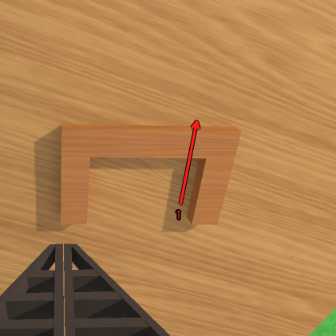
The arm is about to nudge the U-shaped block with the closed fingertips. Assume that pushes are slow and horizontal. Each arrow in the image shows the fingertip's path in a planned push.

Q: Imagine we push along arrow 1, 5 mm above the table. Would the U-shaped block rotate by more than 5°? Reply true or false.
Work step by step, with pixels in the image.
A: The push goes from (180, 203) to (196, 121).
In the image, it goes mostly up.
The center of mass is at (145, 165).
The push's line passes right of the center of mass.
Pushing up, right of the center of mass, turns it counterclockwise.
Answer: true
